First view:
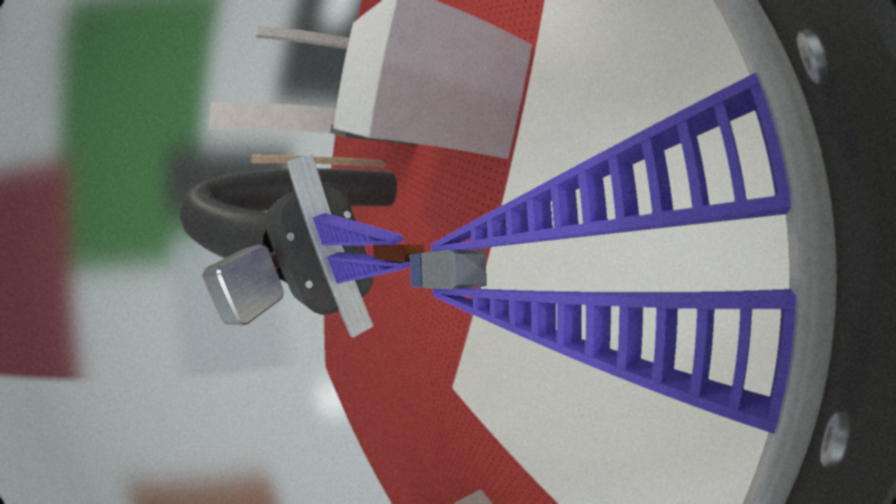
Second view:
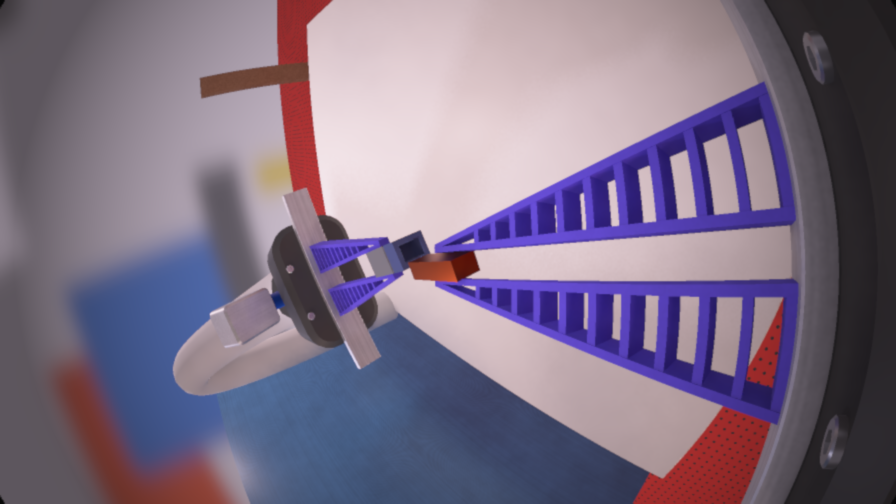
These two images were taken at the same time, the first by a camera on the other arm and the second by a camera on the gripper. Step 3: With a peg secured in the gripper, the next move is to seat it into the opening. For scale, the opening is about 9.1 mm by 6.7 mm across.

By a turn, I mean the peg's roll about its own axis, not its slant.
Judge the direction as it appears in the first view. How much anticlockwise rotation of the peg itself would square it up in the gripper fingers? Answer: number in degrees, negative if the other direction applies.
+20

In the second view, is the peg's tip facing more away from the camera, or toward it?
away
